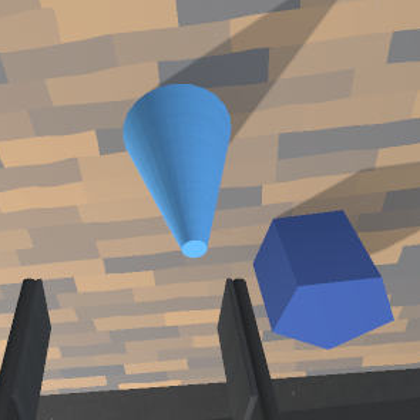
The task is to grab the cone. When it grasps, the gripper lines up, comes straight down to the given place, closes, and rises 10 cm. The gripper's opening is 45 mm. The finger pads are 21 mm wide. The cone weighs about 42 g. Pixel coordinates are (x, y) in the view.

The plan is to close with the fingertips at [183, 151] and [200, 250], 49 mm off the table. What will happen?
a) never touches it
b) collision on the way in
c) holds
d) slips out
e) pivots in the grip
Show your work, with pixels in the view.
Way in: clear.
The fingers overlap it by 18 mm from their tips.
Width at the pads: 17 mm
Once gripped, the pads press on it about 15° from head-on.
Weight: about 42 g
Center of mass: [180, 160], 0 mm horizontally from the middle of where it's gripped
The pads can hold that.
Answer: c
